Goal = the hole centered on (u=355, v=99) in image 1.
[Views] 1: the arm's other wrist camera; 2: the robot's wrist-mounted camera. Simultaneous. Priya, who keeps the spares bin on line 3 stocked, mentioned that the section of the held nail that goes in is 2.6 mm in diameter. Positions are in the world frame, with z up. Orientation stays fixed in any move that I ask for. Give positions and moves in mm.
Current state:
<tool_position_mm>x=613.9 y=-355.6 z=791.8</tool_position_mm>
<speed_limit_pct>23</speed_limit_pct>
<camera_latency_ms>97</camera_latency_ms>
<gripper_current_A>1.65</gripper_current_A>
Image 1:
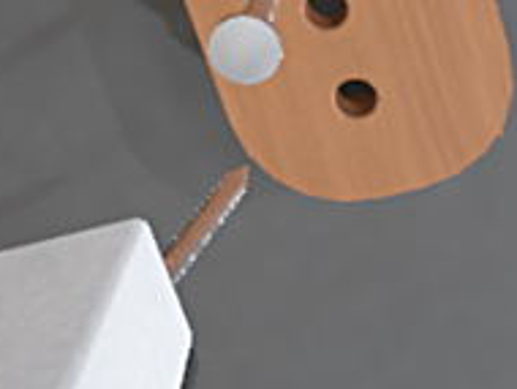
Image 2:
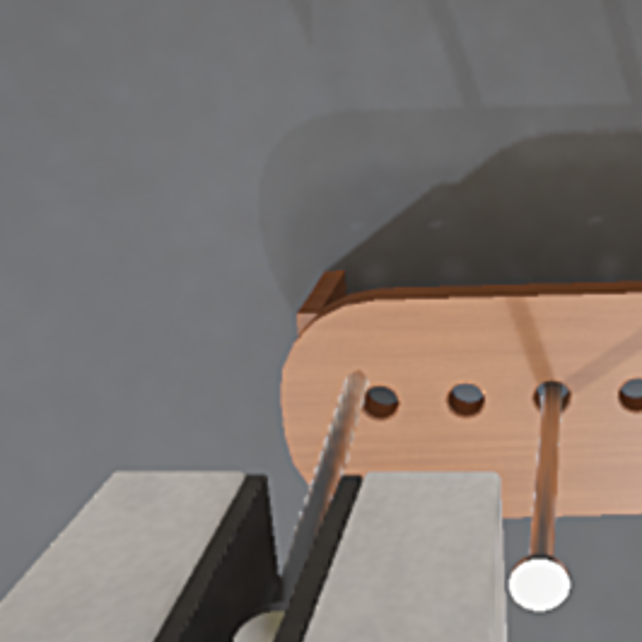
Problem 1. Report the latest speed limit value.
23%
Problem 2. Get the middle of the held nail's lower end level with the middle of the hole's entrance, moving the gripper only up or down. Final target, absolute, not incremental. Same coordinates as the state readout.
x=613.9 y=-355.6 z=780.5
